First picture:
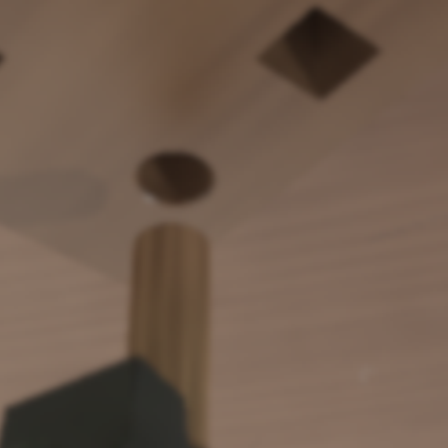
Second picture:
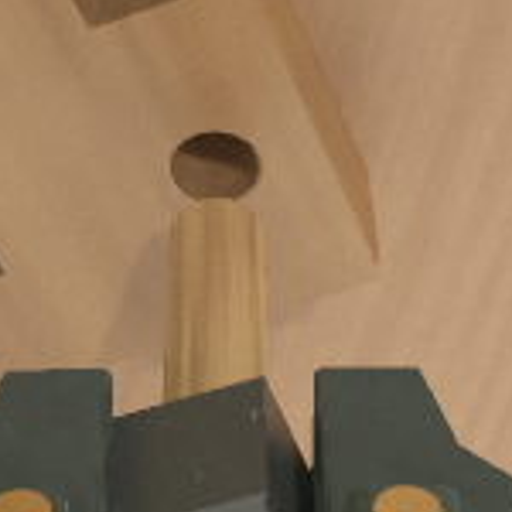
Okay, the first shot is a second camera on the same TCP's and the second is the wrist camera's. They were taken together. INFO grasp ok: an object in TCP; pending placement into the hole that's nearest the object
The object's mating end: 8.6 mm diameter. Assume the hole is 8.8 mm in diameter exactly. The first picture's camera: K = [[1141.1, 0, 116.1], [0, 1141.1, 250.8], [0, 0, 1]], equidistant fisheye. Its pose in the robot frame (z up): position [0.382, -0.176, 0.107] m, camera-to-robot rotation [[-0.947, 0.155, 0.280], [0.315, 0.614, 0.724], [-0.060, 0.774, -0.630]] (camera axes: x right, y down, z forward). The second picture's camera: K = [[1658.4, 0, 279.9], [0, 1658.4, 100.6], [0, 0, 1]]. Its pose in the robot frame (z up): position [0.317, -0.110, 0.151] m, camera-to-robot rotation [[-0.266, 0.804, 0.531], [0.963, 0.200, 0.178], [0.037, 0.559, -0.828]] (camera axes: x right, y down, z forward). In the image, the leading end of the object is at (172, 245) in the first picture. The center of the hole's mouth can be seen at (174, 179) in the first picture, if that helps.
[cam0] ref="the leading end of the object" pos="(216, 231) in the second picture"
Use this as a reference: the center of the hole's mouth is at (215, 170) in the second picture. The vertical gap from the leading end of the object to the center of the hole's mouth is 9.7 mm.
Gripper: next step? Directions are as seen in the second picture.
It's lined up and straight, so push it straight in.
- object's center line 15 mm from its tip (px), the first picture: (167, 360)
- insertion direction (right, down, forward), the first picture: [0.06, -0.77, 0.63]
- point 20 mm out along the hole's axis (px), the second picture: (216, 304)
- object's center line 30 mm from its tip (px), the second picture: (214, 467)
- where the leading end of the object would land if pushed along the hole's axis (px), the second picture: (215, 170)
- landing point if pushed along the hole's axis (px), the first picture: (174, 180)
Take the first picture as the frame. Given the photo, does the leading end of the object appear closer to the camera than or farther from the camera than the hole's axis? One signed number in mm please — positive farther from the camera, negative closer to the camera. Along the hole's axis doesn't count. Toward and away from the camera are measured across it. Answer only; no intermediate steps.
0.1
